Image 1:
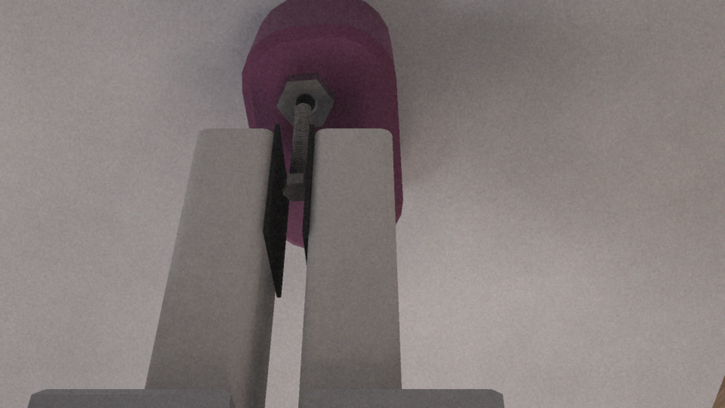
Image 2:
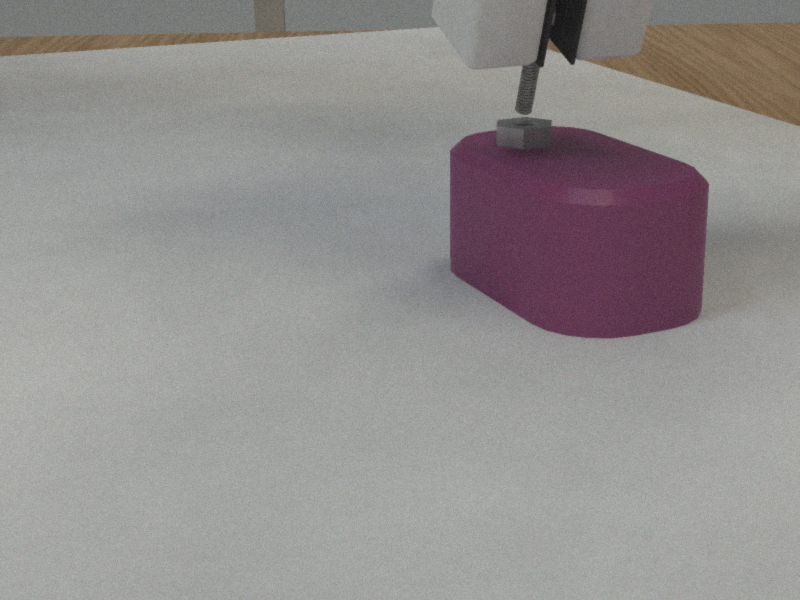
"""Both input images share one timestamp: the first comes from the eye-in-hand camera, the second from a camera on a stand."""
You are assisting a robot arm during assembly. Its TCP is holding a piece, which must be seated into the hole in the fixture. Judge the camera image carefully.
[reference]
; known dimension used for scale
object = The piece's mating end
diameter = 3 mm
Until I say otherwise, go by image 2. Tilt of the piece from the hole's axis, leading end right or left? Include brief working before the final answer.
Leading end at (523, 110)
10 mm back along its center line: (532, 58)
If it were straight, that would be at (524, 51)
The difference has a component of 8.5 px right
At about 6.04 px/mm, that's 8.5 / 6.04 = 1.4 mm
Its rear end leans asin(1.4 / 10) = 8° that way, so its leading end points left
Answer: Left
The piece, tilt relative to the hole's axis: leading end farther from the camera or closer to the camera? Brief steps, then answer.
If it were straight, the piece would be seen about 79° from end-on
It's seen about 60° from end-on
Its rear end leans 79 - 60 = 19° closer to the camera, so its leading end points farther from the camera
Answer: Farther
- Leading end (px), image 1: (303, 108)
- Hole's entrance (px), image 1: (305, 104)
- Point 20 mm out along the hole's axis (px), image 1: (296, 154)
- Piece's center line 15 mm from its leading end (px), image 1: (298, 172)
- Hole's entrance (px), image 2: (524, 123)
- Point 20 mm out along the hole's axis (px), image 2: (526, 3)
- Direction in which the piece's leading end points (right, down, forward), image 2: [-0.10, 0.77, 0.63]
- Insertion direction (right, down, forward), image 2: [0.02, 0.94, 0.33]
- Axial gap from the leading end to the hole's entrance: 2.1 mm
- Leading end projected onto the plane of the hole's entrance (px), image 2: (523, 123)
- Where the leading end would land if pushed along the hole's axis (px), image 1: (304, 104)
